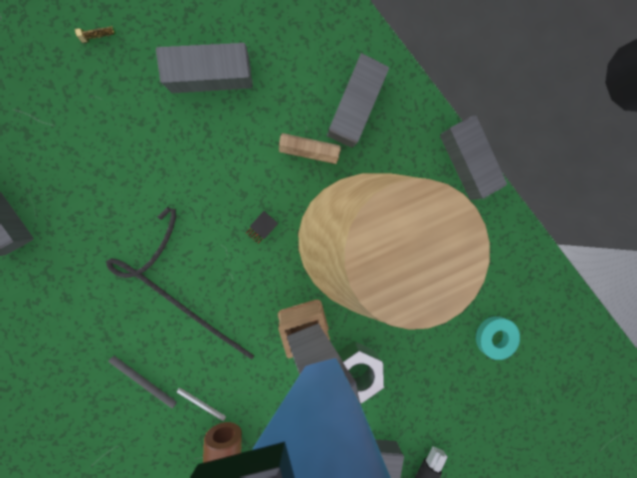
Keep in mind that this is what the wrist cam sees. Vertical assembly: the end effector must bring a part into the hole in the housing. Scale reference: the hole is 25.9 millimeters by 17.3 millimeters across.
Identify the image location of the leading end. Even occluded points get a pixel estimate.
(305, 338)
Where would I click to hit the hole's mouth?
(304, 335)
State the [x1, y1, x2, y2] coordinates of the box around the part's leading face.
[288, 324, 321, 352]
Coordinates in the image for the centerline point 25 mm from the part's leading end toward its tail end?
(314, 358)
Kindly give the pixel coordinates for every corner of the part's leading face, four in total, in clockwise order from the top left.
(288, 336), (317, 324), (321, 340), (293, 352)
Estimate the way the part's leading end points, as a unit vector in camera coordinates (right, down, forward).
[-0.30, -0.18, 0.94]
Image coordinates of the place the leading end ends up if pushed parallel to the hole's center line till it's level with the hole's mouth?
(304, 335)
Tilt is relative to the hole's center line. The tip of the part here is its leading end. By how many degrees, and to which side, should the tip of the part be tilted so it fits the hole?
12° to the right
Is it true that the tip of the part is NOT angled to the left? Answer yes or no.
no
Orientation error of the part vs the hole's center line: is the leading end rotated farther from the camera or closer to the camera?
Closer
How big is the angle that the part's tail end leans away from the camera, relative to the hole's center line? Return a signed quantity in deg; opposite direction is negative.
8
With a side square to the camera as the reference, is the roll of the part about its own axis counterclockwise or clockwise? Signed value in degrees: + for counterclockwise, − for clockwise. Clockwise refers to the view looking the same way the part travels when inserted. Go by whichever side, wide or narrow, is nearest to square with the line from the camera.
-8
